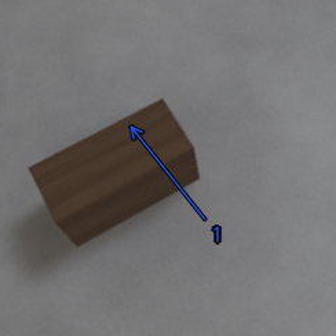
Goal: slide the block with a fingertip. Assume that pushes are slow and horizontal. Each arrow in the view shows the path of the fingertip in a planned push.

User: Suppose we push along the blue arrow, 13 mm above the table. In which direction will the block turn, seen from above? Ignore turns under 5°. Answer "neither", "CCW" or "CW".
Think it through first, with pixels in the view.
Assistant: The push goes from (204, 219) to (131, 126).
In the view, it goes mostly up.
The center of mass is at (119, 173).
The push's line passes right of the center of mass.
Pushing up, right of the center of mass, turns it counterclockwise.
Answer: CCW
